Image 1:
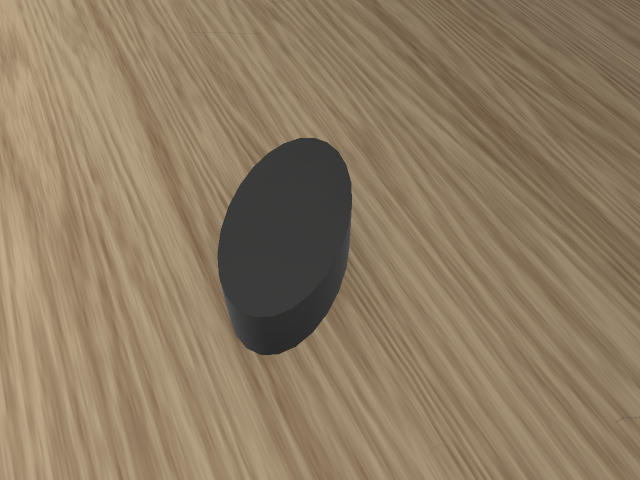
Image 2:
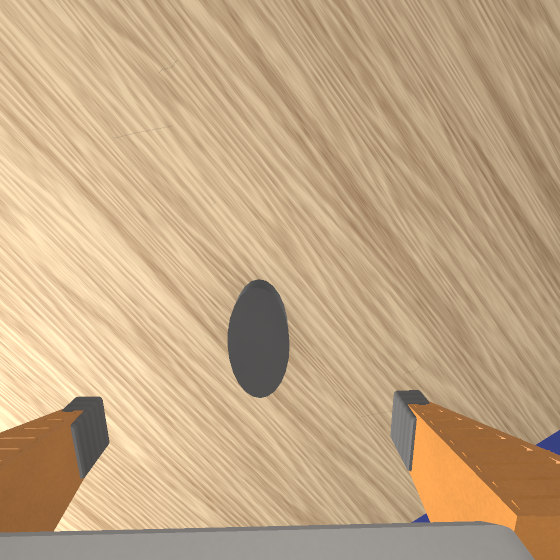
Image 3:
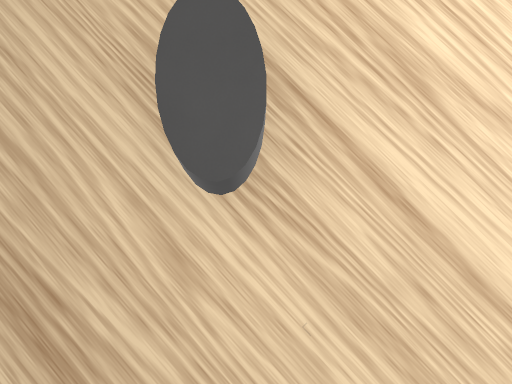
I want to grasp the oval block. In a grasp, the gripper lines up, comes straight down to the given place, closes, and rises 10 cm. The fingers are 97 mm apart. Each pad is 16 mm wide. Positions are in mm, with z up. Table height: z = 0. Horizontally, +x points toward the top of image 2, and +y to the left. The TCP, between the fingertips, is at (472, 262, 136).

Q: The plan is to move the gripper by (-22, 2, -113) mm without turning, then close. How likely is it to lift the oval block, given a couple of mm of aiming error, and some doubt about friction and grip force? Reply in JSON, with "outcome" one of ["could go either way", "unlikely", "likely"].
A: {"outcome": "likely"}

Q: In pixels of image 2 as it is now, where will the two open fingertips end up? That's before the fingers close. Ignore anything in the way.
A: (194, 341) and (327, 338)
